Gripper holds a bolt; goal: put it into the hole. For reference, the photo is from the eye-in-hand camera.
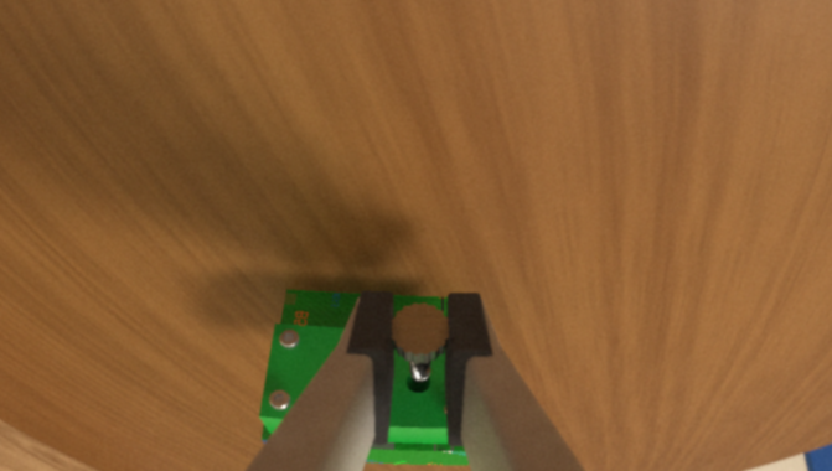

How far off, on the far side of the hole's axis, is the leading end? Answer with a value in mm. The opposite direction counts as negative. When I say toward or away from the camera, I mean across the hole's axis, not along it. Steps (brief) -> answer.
Leading end at (420, 370), hole at (418, 381)
Gap along the axis ≈ 5.1 mm
Pushed straight in, it lands at (419, 377)
Its miss has a component of 4.1 px to the far side
Scale that way ≈ 3.14 px/mm
Offset = 4.1 / 3.14 = 1.3 mm
Answer: 1.3

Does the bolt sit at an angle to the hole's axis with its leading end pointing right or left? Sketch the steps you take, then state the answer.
Leading end at (420, 370)
20 mm back along its center line: (420, 339)
If it were straight, that would be at (423, 339)
The difference has a component of 3.8 px left
At about 4.03 px/mm, that's 3.8 / 4.03 = 0.9 mm
Its rear end leans asin(0.9 / 20) = 3° that way, so its leading end points right
Answer: right

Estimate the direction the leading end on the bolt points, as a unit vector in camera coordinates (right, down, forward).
[0.02, 0.70, 0.71]

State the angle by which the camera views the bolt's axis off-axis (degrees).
24°

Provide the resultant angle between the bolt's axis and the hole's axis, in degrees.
3°
